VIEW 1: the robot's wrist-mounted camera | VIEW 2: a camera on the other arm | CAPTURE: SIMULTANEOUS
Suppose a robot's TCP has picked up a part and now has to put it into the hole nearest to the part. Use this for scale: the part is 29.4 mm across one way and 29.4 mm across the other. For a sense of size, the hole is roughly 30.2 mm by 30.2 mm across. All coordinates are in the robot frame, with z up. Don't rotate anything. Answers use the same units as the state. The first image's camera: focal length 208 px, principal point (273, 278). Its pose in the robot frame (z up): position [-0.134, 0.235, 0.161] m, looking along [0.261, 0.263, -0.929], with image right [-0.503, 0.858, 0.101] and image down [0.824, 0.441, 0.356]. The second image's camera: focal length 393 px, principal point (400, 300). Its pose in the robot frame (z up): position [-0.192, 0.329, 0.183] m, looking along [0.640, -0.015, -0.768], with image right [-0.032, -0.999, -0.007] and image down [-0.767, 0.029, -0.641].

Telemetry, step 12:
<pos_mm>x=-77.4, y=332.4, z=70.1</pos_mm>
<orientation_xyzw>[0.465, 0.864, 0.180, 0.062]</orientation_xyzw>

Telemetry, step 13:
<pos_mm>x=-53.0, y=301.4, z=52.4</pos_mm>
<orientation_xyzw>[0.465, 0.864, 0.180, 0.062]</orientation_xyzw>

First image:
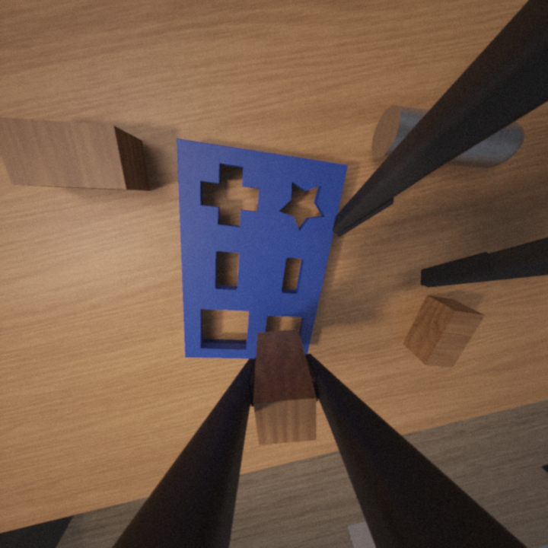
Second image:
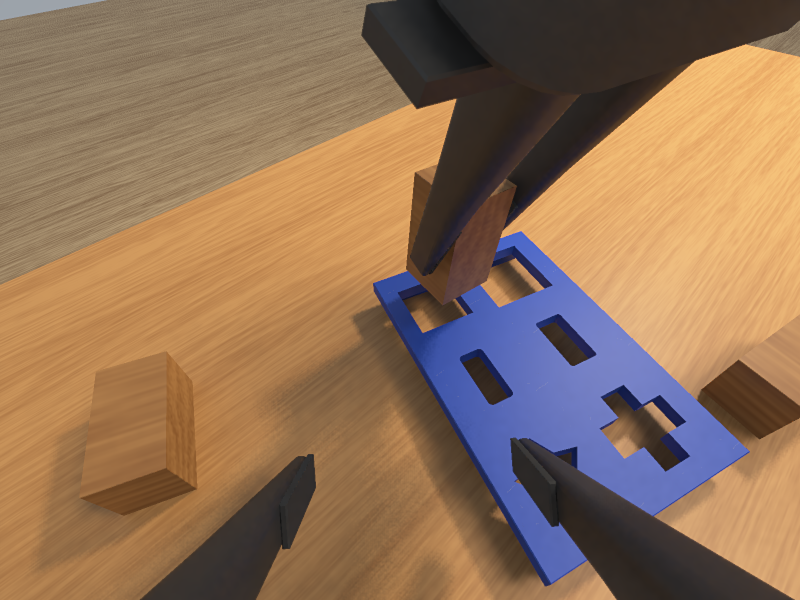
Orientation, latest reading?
[0.465, 0.864, 0.180, 0.062]
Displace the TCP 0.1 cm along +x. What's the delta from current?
x=1.0, y=0.0, z=0.0
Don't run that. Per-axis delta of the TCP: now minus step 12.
x=24.4, y=-31.0, z=-17.7
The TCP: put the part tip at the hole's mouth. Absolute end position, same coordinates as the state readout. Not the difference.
x=-56.1, y=306.5, z=34.8
